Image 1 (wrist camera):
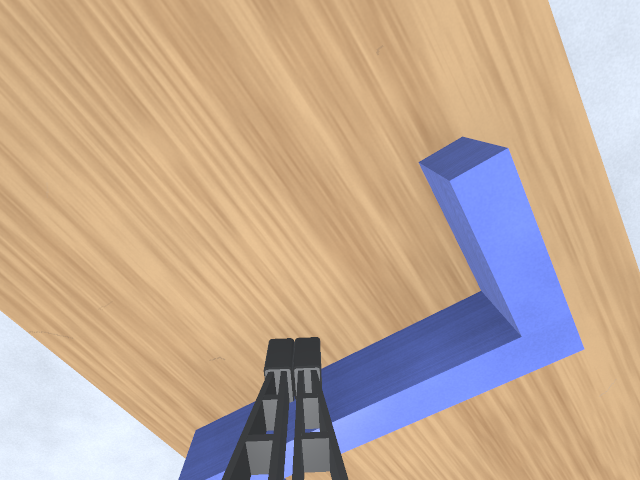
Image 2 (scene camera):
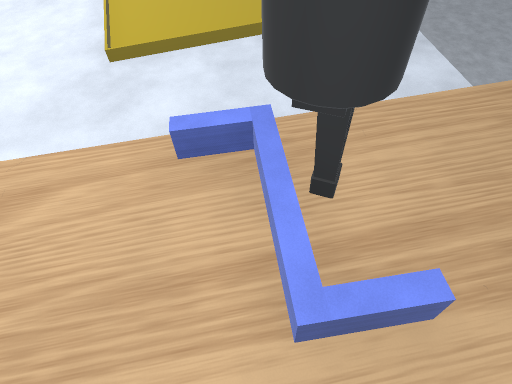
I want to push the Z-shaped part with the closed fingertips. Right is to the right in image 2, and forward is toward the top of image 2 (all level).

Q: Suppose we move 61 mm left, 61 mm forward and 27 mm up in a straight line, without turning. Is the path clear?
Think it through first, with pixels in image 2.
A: Path of the gripper's tip: (324, 185) to (230, 96)
Height above the table: 14 mm to 40 mm
After 21 mm, a finger hits the Z-shaped part at (286, 161).
Answer: No
